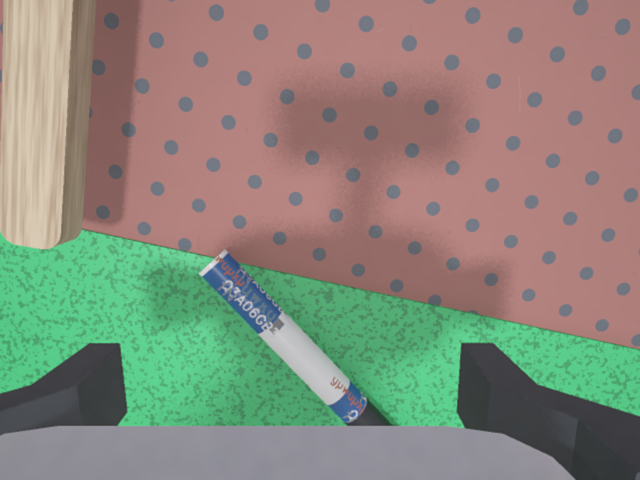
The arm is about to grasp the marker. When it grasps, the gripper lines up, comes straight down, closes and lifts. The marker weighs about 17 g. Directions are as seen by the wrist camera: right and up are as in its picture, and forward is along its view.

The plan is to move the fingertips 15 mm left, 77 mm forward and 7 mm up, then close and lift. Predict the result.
It's held firmly, and lifts cleanly.

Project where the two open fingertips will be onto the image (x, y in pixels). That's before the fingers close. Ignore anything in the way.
(165, 311) and (374, 311)

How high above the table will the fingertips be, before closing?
5 mm

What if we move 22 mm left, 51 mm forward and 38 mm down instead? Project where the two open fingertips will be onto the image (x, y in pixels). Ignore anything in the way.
(127, 430) and (365, 430)

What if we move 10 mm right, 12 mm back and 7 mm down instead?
(141, 420) and (512, 419)
